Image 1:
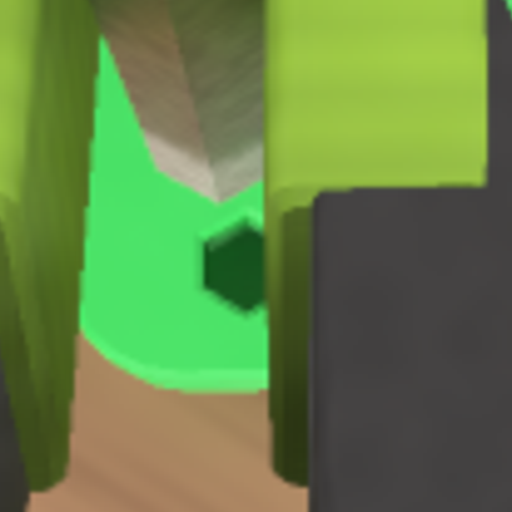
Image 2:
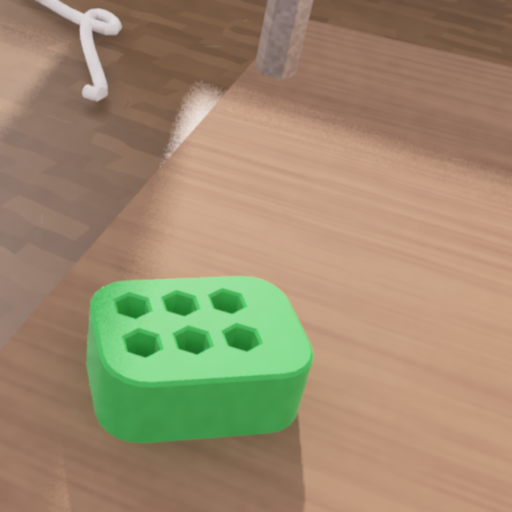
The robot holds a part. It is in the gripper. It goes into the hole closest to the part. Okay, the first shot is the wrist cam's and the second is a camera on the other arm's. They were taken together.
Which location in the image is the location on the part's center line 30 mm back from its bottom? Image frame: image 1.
(192, 8)
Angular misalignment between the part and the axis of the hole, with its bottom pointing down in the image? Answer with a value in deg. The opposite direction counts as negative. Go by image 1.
1
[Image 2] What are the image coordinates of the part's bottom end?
(274, 72)
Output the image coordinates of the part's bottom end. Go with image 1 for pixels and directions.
(220, 136)
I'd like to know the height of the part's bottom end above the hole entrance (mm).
62.4 mm
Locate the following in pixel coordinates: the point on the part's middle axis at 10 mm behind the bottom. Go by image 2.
(284, 25)
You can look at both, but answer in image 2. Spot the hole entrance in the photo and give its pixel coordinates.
(227, 300)
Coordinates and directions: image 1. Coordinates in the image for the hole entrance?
(247, 262)
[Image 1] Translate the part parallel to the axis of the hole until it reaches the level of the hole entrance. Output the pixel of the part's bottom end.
(247, 254)
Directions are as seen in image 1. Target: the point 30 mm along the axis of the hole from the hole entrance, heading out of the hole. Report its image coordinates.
(236, 218)
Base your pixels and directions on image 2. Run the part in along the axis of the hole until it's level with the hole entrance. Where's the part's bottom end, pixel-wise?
(228, 302)
